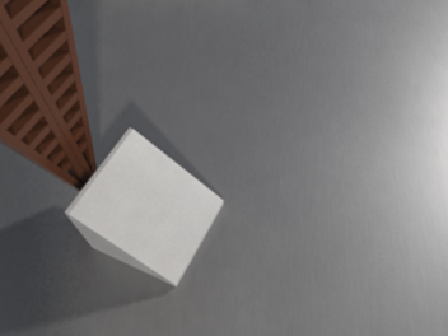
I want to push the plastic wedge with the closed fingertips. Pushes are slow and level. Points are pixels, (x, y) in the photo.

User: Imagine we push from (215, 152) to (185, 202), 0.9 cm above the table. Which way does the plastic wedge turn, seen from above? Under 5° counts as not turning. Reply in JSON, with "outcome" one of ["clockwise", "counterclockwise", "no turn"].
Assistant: {"outcome": "clockwise"}
